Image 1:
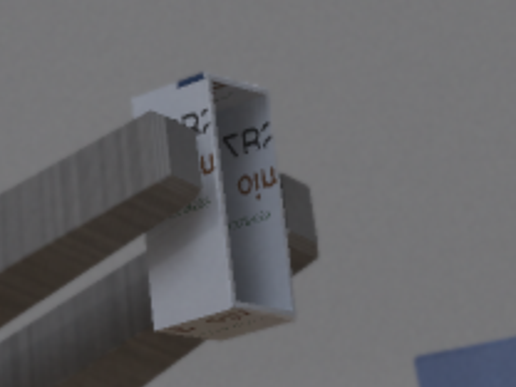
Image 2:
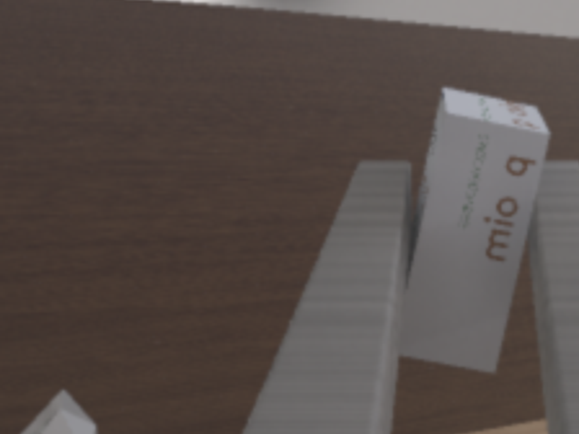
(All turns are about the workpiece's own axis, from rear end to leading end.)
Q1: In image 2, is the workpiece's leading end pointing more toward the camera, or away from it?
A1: Away
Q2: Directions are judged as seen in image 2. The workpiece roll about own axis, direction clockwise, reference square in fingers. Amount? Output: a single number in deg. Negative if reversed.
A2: 13
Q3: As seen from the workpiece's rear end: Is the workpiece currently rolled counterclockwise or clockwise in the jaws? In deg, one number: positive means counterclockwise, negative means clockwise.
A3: -13
